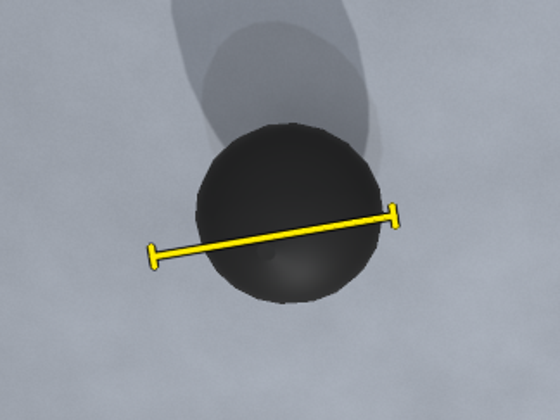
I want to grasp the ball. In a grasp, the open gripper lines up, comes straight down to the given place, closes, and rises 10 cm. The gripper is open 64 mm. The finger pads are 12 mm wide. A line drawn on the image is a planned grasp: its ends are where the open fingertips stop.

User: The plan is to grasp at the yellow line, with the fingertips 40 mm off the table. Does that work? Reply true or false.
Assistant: false
